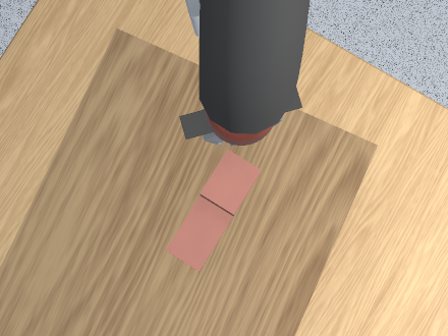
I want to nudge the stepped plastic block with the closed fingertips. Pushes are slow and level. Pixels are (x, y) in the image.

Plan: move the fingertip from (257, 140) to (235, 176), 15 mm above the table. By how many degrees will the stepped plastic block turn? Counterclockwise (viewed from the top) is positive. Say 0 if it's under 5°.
0
